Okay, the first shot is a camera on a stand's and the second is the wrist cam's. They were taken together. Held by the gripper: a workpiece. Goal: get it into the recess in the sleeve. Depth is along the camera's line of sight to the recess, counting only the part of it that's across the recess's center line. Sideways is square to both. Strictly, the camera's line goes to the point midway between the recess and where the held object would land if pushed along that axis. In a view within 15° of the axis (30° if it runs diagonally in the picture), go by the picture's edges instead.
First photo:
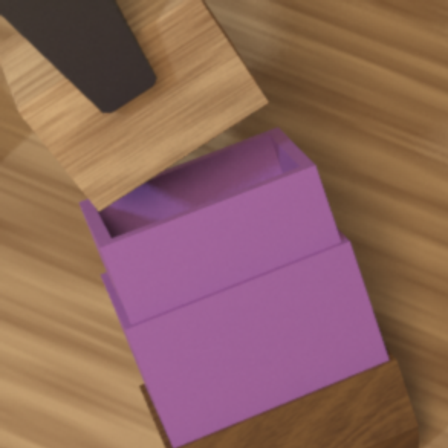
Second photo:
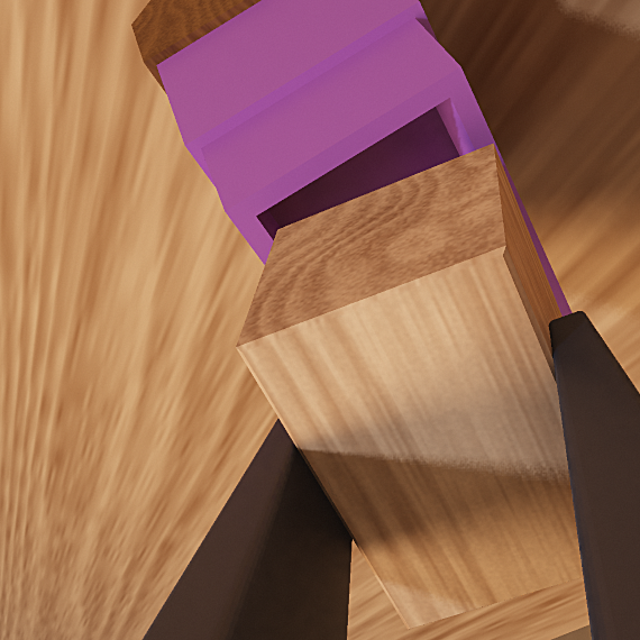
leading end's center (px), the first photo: (168, 126)
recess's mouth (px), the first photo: (193, 184)
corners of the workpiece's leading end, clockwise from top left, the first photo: (75, 146), (231, 46), (266, 104), (101, 210)
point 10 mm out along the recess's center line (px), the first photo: (181, 151)
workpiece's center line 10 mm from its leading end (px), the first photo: (149, 99)
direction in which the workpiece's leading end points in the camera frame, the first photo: [0.39, 0.61, 0.68]
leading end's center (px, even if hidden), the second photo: (449, 327)
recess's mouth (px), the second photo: (420, 272)
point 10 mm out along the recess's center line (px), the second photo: (439, 302)
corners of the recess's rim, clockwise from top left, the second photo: (255, 216), (450, 97), (555, 319), (397, 414)
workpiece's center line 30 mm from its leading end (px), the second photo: (450, 430)
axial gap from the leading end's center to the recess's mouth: 18.2 mm
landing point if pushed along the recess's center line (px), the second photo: (415, 271)
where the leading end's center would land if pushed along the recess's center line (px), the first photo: (190, 186)

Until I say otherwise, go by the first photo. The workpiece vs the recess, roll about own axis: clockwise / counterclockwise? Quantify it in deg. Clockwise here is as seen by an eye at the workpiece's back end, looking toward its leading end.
clockwise, 3°

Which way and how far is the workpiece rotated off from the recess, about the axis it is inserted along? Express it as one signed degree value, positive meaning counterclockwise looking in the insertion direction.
-3°

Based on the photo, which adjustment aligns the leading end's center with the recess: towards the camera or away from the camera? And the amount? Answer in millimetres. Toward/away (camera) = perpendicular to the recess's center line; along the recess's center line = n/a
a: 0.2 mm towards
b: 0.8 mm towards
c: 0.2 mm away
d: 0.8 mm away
d

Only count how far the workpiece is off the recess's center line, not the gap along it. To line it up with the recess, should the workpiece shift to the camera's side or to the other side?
the other side

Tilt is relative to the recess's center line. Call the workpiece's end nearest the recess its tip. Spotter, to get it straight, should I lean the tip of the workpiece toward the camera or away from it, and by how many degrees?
Toward the camera, 16°

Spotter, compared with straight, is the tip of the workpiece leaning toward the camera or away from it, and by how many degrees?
Away from the camera, 16°

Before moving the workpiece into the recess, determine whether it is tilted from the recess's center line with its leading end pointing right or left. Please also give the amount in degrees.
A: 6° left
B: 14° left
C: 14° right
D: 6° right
C

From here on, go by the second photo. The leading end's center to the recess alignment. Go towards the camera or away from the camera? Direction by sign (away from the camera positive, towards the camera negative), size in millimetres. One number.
+1.0

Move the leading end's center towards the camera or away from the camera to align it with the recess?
away
